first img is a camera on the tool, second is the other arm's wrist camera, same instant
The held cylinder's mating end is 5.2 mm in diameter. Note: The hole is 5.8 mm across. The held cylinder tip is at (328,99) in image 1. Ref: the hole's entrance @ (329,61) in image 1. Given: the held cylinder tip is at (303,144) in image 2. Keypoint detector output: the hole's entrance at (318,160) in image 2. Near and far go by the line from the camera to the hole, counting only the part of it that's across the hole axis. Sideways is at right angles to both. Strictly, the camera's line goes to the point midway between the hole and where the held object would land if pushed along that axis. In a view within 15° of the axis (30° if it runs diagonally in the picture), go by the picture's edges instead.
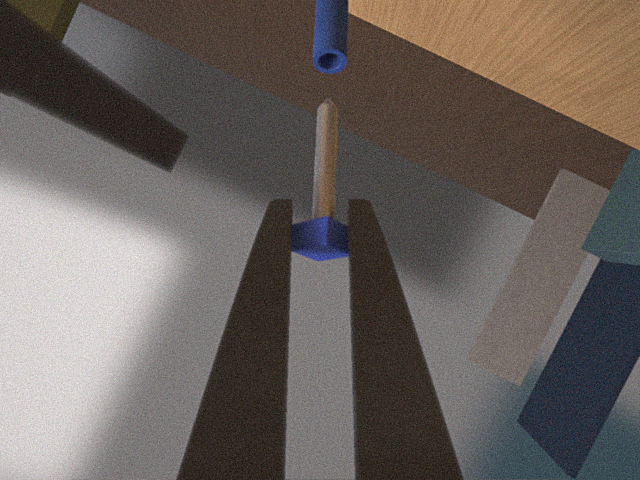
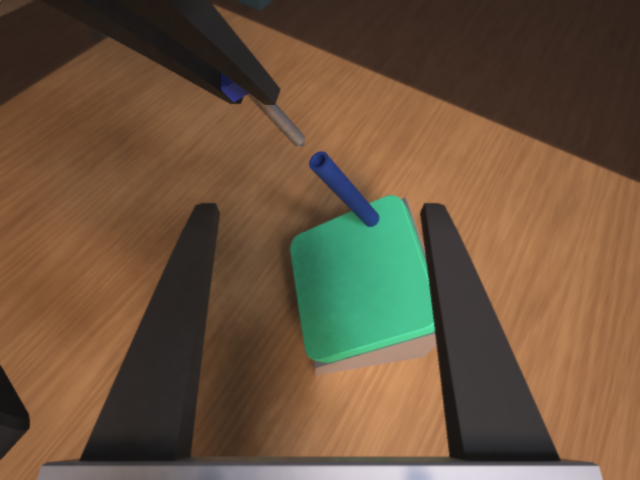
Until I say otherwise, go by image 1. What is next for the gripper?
It's lined up and straight, so slide it straight in.
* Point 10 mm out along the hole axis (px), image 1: (328,94)
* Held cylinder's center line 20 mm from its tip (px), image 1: (325,171)
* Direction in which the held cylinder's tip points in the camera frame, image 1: [0.04, -0.95, 0.31]
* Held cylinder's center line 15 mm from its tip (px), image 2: (281,120)
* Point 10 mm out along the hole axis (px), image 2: (305,147)
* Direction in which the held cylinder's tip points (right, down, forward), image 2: [0.48, 0.36, 0.80]
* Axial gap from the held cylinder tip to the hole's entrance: 12 mm
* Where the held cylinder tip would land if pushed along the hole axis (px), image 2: (318,161)
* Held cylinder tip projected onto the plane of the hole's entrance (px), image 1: (329,61)
